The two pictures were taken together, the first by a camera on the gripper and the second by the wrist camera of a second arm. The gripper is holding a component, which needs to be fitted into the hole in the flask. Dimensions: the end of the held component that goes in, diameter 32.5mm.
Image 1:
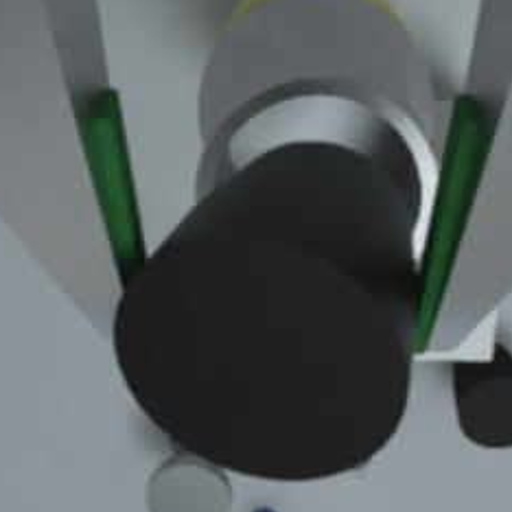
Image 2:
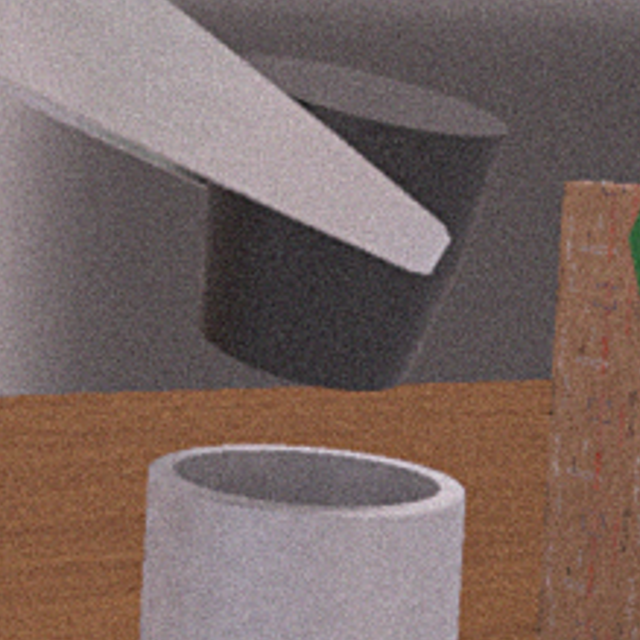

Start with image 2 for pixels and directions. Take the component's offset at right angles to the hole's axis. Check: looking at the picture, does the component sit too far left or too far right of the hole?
Too far left
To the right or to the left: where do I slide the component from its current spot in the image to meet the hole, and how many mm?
To the right, 1.4 mm
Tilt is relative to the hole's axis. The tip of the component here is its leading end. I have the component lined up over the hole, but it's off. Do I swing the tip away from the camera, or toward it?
Toward the camera.
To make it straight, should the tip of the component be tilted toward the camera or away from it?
The tip should be tilted 11° toward the camera.
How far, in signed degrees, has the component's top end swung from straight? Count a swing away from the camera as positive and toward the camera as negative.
-11°
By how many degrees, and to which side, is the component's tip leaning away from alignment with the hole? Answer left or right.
11 degrees, left
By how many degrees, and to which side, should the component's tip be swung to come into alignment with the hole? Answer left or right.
11 degrees, right
